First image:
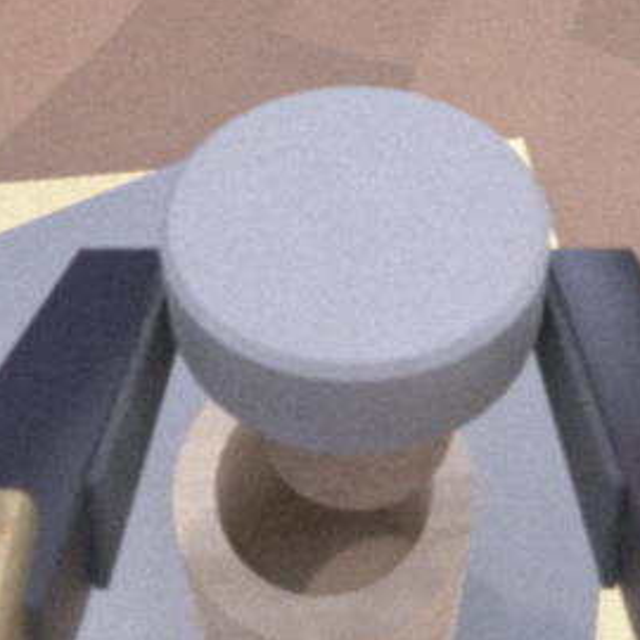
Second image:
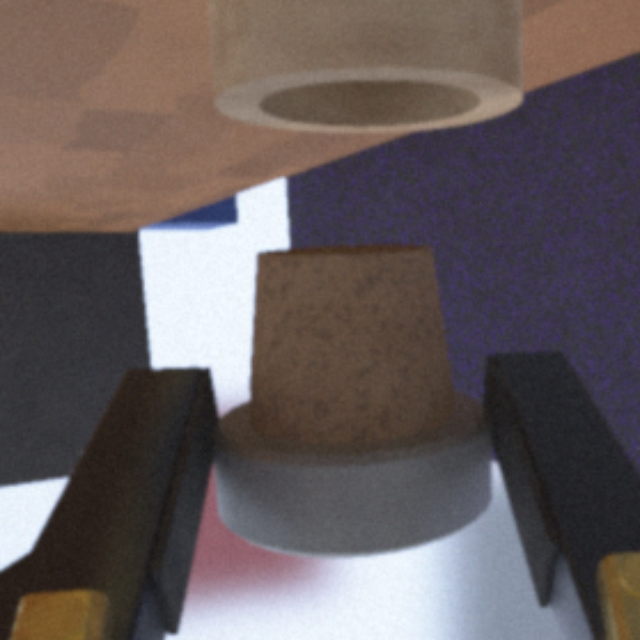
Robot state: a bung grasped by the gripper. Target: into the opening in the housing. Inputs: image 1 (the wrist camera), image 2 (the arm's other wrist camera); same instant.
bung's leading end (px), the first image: [356, 415]
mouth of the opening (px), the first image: [324, 479]
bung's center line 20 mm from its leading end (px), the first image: [355, 296]
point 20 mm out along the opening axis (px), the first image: [320, 390]
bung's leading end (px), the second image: [344, 249]
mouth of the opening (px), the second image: [370, 106]
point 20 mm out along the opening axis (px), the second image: [377, 273]
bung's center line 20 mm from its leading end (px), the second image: [352, 405]
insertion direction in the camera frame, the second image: [-0.03, -0.98, -0.17]
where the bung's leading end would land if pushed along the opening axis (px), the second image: [338, 104]
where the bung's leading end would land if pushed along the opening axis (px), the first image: [356, 489]

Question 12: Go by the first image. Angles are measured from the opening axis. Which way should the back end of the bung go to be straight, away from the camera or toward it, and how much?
Toward the camera, 4 degrees.

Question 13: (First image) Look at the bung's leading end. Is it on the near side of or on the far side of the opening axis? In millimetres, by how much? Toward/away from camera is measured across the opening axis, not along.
1.4 mm to the near side
